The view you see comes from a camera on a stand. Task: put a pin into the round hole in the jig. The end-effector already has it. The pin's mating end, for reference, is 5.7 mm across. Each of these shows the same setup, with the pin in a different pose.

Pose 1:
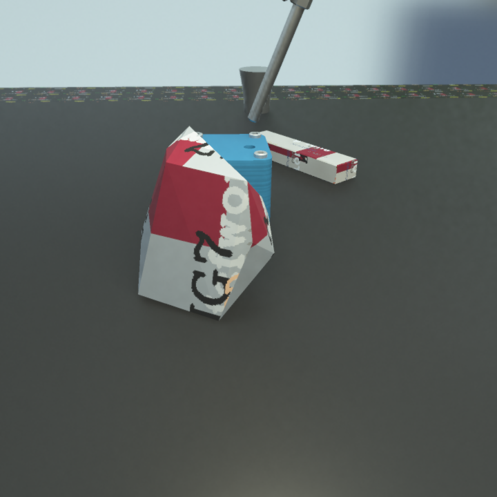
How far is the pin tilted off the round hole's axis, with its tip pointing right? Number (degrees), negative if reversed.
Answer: -21
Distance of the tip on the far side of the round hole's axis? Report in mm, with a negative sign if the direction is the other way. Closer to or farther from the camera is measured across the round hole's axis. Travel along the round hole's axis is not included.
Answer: 7.2
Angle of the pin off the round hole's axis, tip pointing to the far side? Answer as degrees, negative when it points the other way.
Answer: 4
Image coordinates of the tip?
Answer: (252, 120)
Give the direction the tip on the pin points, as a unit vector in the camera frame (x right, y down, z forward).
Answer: [-0.37, 0.78, 0.51]

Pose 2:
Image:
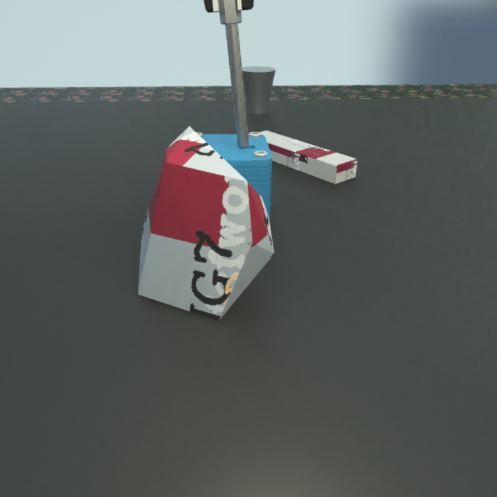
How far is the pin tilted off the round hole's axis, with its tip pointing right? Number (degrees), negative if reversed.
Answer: 6
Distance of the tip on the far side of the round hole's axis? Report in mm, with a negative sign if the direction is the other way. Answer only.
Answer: -2.9
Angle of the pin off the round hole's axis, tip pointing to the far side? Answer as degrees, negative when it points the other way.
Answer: -1
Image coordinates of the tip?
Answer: (243, 147)
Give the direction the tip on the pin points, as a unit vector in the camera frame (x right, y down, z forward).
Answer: [0.09, 0.88, 0.46]

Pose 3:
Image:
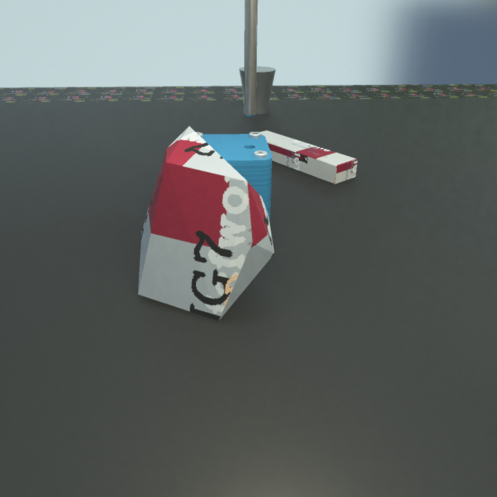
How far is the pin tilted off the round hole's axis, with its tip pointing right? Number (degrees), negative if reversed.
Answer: 0
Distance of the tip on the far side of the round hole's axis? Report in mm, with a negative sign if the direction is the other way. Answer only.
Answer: 0.0
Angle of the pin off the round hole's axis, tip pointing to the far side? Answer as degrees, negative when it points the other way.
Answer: 0
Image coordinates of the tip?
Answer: (249, 115)
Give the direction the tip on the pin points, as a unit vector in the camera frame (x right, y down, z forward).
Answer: [-0.01, 0.88, 0.48]

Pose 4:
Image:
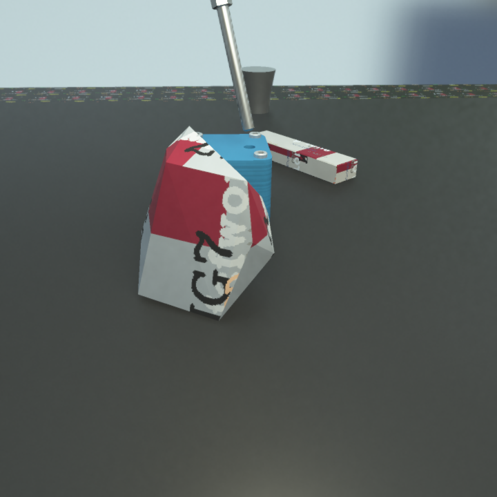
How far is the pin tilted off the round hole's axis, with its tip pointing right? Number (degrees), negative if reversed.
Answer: 13
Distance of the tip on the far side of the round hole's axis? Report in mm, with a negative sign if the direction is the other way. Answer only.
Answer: -2.0
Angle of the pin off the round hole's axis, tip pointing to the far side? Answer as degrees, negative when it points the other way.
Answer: -11
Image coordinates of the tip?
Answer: (249, 130)
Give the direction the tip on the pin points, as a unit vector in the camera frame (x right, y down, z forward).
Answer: [0.21, 0.93, 0.29]
